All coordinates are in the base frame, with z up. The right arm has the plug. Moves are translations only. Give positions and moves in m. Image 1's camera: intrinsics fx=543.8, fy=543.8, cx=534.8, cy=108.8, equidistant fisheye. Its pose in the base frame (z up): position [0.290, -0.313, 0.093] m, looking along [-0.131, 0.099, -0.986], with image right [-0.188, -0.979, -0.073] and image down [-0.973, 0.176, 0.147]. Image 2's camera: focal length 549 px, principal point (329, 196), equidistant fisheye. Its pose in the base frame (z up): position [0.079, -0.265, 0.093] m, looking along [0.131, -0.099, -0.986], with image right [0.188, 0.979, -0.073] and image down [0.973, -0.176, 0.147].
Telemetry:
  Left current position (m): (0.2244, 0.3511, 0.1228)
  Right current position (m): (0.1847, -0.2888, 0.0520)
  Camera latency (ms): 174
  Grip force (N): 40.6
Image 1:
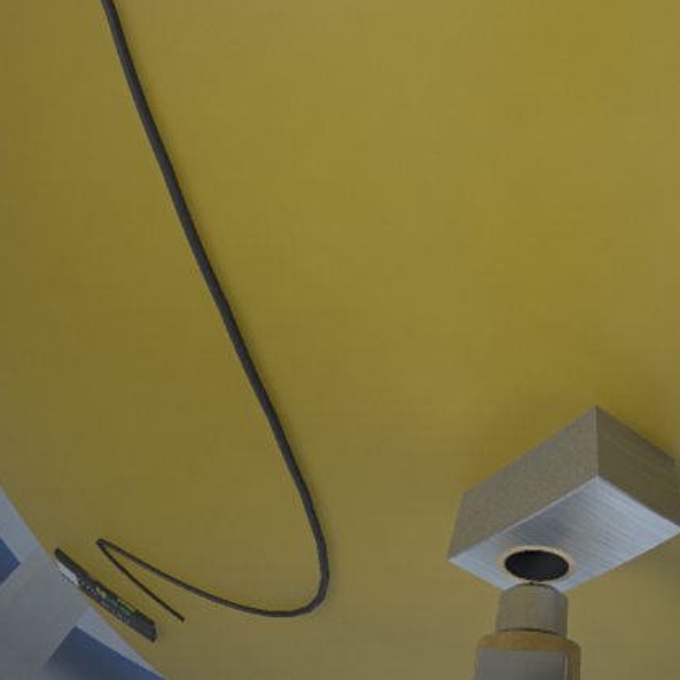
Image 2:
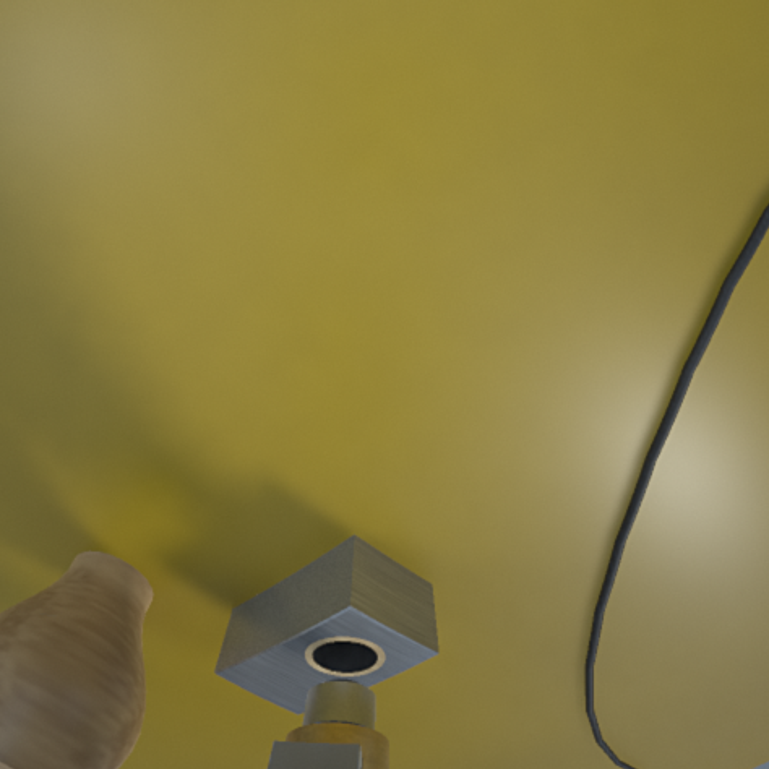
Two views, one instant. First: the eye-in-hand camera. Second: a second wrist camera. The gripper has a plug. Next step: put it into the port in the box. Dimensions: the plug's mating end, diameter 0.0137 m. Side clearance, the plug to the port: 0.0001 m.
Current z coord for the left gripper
0.1228 m
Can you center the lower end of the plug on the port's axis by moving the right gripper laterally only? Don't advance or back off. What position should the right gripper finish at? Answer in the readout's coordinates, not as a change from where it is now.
(0.1833, -0.2884, 0.0520)
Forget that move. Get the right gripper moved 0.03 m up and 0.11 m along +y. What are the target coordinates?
(0.1847, -0.1788, 0.0820)
